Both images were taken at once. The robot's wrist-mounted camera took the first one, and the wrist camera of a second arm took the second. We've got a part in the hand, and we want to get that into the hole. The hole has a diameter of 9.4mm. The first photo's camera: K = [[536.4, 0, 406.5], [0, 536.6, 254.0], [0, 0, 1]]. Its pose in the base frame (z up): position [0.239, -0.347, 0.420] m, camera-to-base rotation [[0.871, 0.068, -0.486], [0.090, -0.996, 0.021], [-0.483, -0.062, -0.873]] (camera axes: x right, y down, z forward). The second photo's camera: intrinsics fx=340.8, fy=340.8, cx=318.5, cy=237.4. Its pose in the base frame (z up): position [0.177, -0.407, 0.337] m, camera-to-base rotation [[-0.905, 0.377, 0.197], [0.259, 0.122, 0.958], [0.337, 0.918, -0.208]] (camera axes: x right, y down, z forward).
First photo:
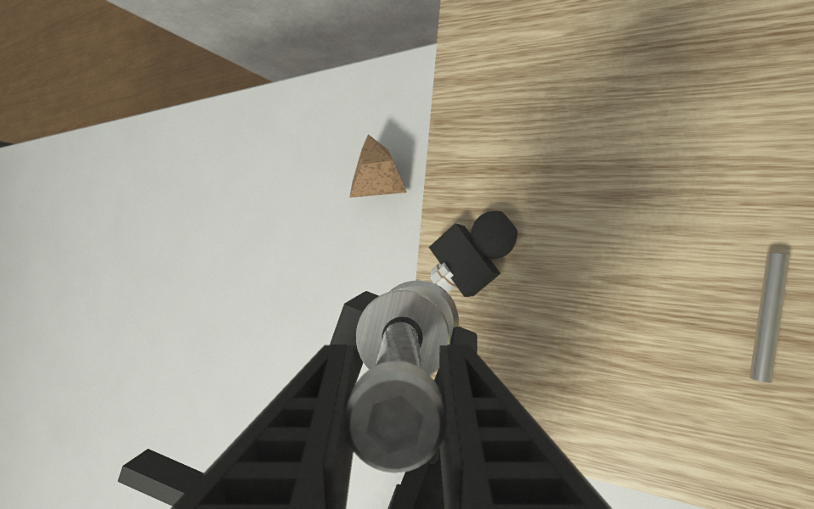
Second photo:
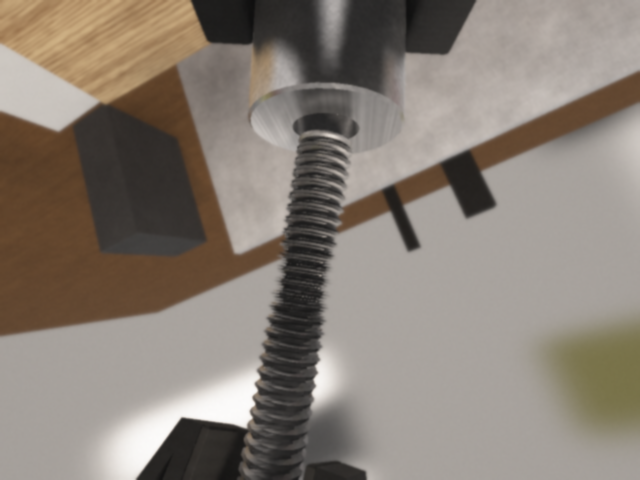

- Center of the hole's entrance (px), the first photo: (402, 337)
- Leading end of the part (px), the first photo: (400, 338)
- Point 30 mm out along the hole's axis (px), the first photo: (381, 358)
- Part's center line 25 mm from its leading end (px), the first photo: (398, 364)
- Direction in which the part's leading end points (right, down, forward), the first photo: [0.00, -0.03, 1.00]
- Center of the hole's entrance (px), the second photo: (325, 129)
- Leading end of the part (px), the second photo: (326, 141)
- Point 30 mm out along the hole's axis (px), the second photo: (317, 348)
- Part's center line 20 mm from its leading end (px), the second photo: (302, 284)
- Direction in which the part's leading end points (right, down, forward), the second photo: [0.16, -0.98, 0.13]
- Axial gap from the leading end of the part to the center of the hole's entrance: 2 mm
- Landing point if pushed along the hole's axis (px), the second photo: (326, 128)
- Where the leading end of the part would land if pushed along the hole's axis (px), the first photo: (401, 337)
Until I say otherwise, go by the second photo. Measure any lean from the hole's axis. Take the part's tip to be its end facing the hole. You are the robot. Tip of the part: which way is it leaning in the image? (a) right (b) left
a
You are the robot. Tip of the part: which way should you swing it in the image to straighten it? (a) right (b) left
b
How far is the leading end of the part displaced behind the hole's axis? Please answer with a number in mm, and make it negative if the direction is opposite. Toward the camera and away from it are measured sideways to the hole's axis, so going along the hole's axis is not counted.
0
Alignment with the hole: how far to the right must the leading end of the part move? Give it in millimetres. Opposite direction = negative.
0
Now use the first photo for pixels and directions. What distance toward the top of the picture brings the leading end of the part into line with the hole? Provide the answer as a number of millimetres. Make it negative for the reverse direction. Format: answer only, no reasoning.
0
